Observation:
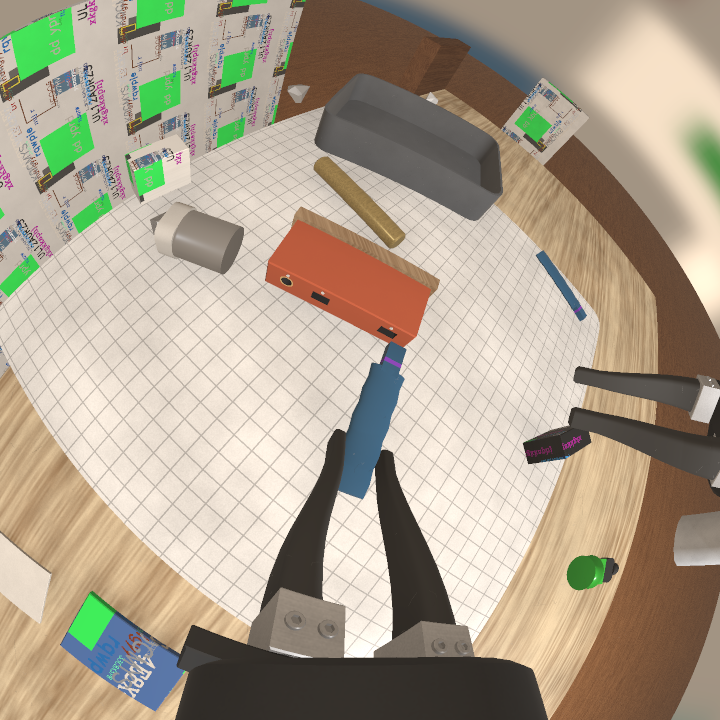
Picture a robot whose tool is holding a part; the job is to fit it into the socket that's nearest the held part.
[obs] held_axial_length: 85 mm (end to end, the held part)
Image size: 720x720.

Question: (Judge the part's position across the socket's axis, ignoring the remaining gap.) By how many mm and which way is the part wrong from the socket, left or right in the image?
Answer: 7.9 mm right

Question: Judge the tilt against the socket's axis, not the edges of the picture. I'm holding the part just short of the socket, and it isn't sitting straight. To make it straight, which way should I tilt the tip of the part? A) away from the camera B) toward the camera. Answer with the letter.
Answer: B

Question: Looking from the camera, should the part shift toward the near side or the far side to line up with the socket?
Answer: Near side

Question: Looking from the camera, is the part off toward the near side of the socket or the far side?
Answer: Far side

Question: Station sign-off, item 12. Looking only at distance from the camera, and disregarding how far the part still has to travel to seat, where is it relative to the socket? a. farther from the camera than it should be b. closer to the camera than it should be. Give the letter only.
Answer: a
